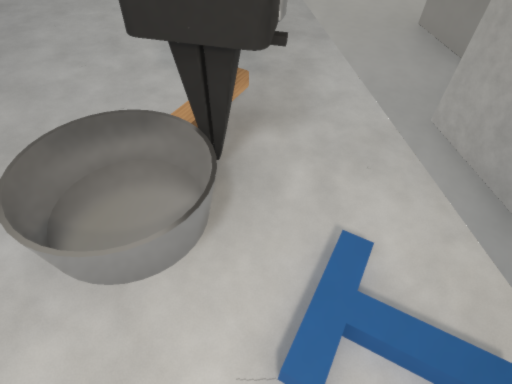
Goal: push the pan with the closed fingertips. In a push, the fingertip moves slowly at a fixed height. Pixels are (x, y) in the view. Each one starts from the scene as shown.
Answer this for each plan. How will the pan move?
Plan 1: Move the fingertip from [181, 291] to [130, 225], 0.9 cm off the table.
It slides, and turns clockwise by about 15° (seen from above).
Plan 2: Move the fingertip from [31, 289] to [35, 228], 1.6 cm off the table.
It slides, and turns clockwise by about 20° (seen from above).
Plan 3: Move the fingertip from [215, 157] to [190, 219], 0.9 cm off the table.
It slides, and turns clockwise by about 35° (seen from above).
